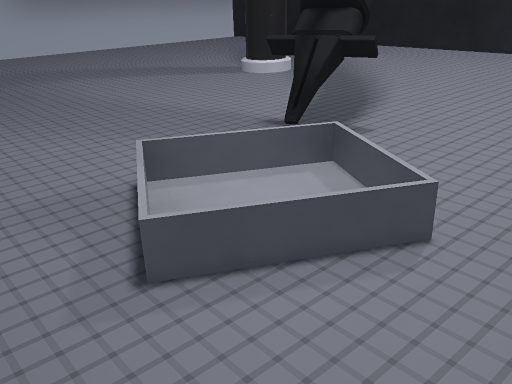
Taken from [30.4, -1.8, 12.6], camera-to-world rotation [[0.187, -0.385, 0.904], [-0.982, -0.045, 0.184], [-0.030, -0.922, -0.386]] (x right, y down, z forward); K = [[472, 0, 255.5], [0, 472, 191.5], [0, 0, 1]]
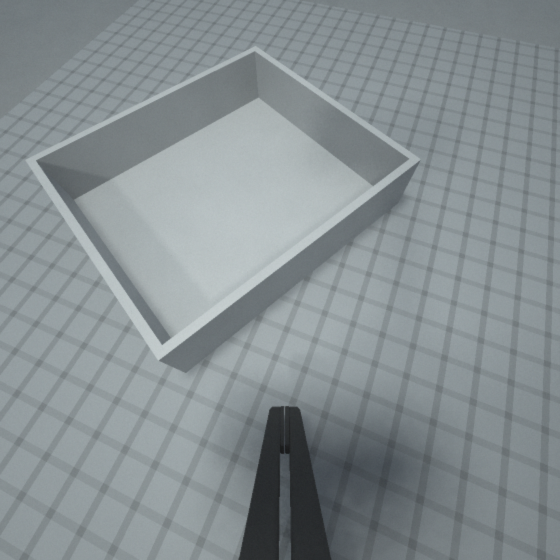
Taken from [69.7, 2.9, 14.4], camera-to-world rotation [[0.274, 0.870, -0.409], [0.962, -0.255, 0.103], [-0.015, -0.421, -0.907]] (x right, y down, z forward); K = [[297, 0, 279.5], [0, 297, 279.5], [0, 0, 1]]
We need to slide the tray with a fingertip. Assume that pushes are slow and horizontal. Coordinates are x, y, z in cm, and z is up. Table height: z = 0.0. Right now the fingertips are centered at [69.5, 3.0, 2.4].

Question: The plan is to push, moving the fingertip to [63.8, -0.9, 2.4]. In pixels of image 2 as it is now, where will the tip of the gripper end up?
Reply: [161, 300]

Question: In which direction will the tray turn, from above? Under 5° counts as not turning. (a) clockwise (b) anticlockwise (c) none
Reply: a
